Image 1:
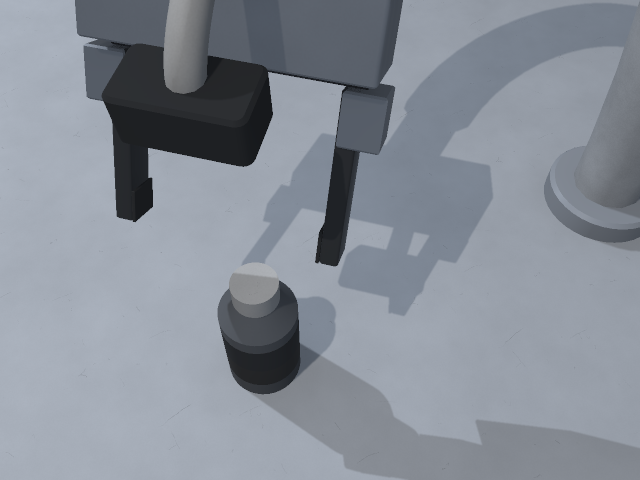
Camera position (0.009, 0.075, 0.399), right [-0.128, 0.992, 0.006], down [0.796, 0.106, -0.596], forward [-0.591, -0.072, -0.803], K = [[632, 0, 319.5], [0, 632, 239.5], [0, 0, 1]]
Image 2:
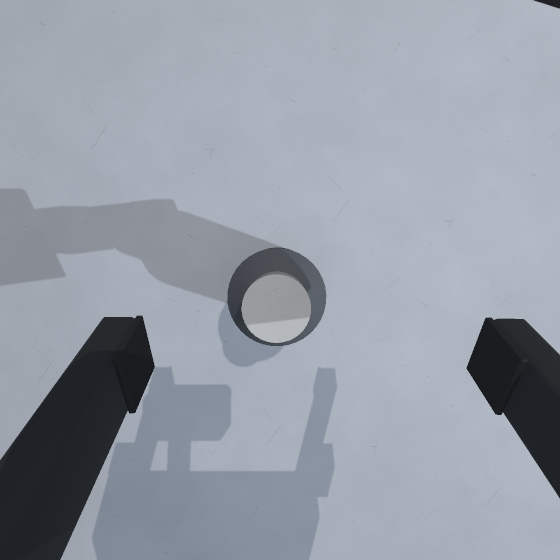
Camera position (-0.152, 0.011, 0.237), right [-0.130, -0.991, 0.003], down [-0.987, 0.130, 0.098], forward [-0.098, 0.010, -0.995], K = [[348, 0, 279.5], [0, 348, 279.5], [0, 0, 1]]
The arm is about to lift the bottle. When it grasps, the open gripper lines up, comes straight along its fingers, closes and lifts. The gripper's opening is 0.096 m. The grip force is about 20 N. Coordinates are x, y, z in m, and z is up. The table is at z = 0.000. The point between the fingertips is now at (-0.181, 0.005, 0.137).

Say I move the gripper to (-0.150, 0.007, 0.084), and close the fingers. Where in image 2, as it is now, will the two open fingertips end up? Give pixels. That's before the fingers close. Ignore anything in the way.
(175, 240) and (395, 241)

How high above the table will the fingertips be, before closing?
0.084 m

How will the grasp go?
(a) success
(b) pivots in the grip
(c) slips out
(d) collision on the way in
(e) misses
c

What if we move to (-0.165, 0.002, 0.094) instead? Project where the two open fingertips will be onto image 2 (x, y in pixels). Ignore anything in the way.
(188, 273) and (420, 275)

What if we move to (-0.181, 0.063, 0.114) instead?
(13, 344) and (278, 346)

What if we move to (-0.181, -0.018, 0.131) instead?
(227, 327) and (536, 329)

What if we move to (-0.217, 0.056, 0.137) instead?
(1, 475) and (315, 476)
